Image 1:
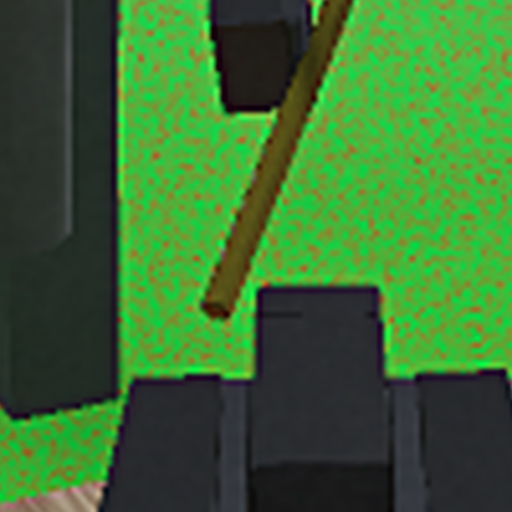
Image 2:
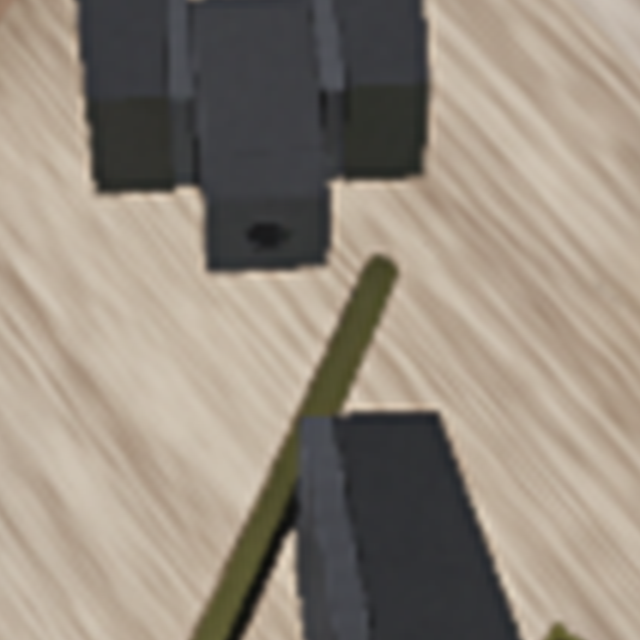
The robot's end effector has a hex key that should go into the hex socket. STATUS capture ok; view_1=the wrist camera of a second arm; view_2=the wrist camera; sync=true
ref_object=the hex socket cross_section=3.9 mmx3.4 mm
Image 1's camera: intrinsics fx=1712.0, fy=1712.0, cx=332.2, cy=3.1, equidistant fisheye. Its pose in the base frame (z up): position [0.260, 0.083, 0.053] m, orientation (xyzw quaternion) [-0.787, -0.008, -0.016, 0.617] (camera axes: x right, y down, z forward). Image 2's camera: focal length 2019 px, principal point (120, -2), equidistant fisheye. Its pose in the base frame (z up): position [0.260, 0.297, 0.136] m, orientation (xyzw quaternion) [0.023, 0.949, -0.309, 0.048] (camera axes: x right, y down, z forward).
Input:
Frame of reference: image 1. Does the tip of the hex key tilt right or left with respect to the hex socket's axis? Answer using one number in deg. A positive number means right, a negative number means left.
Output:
-16
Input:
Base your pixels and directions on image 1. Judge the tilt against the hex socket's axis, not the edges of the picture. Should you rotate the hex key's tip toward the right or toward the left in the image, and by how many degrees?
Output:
Toward the right, 16°
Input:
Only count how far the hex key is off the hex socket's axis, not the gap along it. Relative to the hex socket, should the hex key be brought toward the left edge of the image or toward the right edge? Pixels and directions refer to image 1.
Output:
It should be brought toward the right edge.
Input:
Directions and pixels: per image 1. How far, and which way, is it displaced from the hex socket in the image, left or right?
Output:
9 mm left
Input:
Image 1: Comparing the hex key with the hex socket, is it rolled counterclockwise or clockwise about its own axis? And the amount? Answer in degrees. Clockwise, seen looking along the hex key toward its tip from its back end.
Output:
Unclear from this view: probably between 15° clockwise and 25° counterclockwise. A closer look or another angle would help.
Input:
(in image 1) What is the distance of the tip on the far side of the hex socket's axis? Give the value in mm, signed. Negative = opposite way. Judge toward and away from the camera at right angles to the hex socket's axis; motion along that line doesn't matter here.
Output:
1
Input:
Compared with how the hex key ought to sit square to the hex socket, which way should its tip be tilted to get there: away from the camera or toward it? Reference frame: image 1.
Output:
Toward it
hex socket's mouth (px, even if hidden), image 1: (318, 330)
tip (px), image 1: (214, 312)
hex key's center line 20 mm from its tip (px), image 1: (283, 141)
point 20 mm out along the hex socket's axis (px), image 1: (316, 210)
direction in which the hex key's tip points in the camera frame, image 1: [-0.28, 0.70, -0.65]
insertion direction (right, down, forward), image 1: [0.02, 0.41, -0.91]
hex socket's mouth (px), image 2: (267, 237)
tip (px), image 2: (381, 268)
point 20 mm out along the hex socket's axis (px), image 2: (282, 439)
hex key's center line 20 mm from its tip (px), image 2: (325, 396)
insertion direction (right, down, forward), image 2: [-0.01, -0.69, 0.73]
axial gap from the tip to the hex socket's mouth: 4 mm
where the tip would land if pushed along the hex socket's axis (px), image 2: (377, 234)
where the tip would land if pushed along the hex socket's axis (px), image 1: (212, 336)
